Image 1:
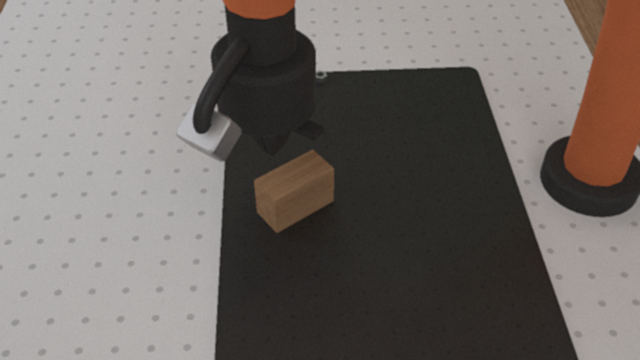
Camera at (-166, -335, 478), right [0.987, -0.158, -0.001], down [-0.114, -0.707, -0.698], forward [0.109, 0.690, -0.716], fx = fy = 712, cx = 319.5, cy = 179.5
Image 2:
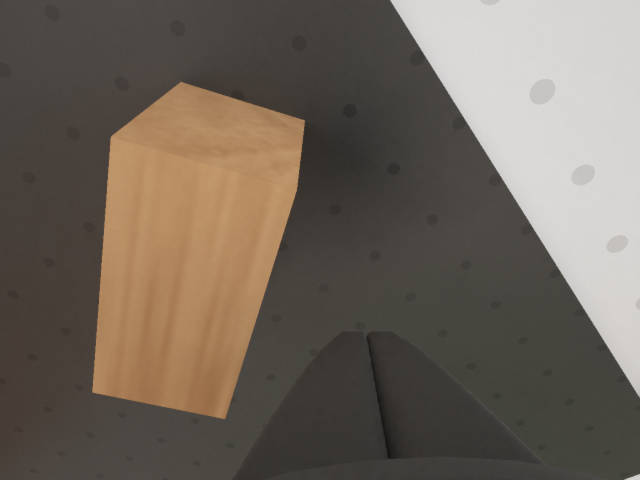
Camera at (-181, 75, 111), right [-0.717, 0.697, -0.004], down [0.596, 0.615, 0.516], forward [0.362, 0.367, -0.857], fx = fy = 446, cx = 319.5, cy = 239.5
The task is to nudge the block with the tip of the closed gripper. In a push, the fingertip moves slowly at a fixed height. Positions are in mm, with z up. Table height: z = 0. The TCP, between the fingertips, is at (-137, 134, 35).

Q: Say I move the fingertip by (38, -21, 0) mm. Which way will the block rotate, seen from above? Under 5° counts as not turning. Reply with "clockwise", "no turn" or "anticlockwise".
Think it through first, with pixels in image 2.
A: The push goes from (366, 341) to (189, 376).
In image 2, it goes mostly left.
The center of mass is at (203, 250). Projected to the push's height, it's at (187, 287).
The push's line passes below the center of mass.
Pushing left, below the center of mass, turns it clockwise.
Answer: clockwise

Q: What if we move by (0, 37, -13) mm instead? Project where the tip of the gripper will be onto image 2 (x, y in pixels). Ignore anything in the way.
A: (447, 378)

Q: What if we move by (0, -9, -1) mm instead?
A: (339, 318)

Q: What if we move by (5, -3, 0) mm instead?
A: (342, 346)

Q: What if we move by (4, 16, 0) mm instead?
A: (397, 385)
